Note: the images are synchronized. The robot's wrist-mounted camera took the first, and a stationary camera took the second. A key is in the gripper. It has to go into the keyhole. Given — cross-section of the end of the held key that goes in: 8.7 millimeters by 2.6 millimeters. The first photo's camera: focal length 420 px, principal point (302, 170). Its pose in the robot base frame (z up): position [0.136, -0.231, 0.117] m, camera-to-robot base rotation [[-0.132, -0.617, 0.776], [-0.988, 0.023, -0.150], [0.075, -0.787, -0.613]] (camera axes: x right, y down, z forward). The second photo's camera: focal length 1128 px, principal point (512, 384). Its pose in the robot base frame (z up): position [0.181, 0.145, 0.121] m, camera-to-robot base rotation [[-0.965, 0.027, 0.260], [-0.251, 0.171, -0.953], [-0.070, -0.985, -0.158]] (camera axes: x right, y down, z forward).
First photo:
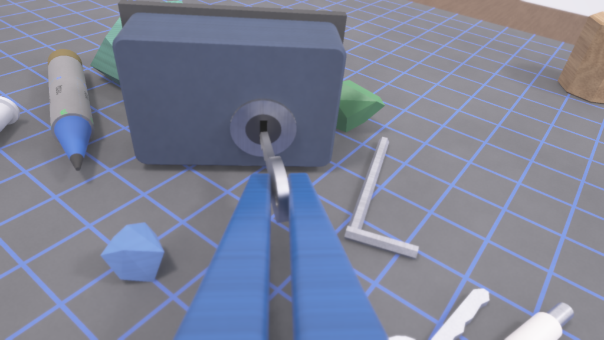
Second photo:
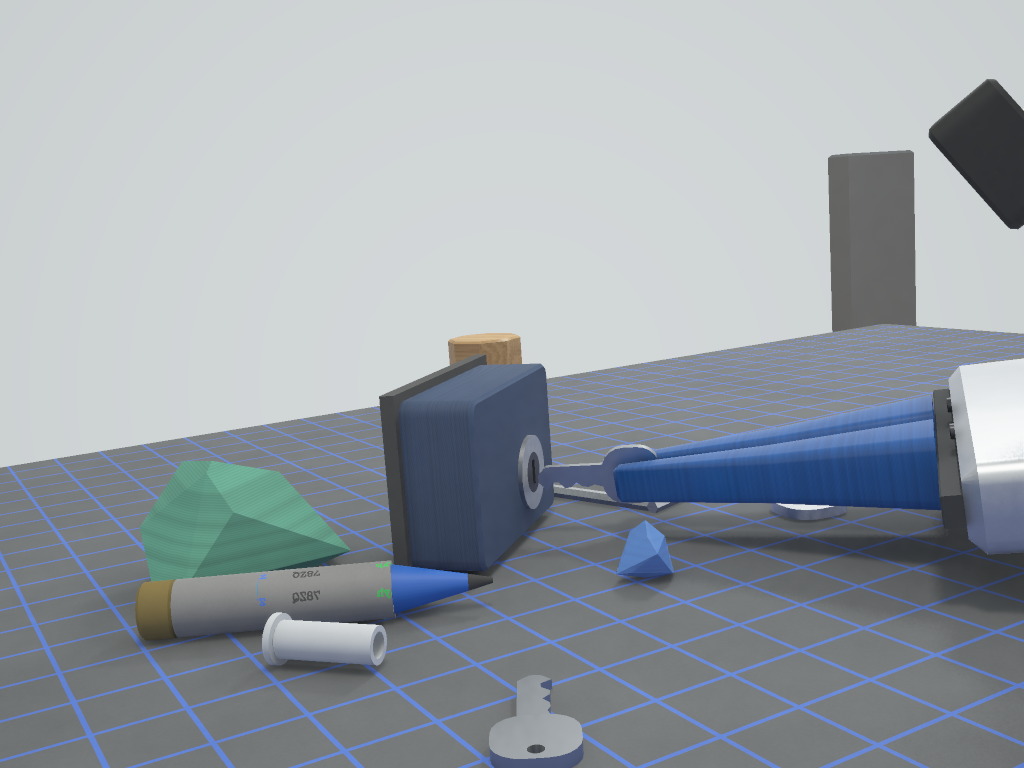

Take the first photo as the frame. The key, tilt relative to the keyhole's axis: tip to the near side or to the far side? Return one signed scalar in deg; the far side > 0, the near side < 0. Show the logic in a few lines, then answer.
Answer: If it were straight, the key would be seen about 34° from end-on
It's seen about 34° from end-on
Its rear end leans 34 - 34 = 0°
Answer: 0
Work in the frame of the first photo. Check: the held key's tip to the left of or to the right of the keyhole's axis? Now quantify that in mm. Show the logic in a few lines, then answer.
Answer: Tip at (263, 137), keyhole at (263, 129)
Gap along the axis ≈ 1.8 mm
Pushed straight in, it lands at (263, 134)
Its miss has a component of 0.3 px left
Scale that way ≈ 2.45 px/mm
Offset = 0.3 / 2.45 = 0.1 mm
Answer: Left, 0.1 mm
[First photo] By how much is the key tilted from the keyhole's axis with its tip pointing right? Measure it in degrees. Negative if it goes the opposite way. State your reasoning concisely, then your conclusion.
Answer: Tip at (263, 137)
30 mm back along its center line: (276, 182)
If it were straight, that would be at (263, 184)
The difference has a component of 13.1 px right
At about 2.85 px/mm, that's 13.1 / 2.85 = 4.6 mm
Its rear end leans asin(4.6 / 30) = 9° that way, so its tip points left
Answer: -9
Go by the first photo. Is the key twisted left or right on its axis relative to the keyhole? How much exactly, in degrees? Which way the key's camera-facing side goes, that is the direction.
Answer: Left, 3°
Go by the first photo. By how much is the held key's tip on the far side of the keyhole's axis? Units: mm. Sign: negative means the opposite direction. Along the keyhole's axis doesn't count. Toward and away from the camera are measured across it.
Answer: 2.3
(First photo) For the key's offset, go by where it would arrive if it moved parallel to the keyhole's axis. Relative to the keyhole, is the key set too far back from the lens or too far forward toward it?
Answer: Too far back from the lens, 2.3 mm.
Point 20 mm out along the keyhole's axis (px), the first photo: (263, 159)
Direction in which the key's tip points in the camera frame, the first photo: [-0.23, -0.60, 0.77]
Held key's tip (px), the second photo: (538, 478)
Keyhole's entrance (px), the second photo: (533, 471)
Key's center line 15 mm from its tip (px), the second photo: (579, 476)
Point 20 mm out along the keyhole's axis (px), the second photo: (587, 472)
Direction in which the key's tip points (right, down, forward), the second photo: [-0.98, 0.06, 0.17]
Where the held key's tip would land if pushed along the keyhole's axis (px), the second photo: (534, 478)
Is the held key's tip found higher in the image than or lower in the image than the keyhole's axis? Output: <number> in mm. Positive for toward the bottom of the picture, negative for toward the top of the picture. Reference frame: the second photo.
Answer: 2.3
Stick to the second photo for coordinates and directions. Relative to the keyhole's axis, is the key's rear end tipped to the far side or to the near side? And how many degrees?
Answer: Far side, 8°
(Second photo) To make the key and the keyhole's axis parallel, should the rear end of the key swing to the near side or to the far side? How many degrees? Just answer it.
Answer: Near side, 8°
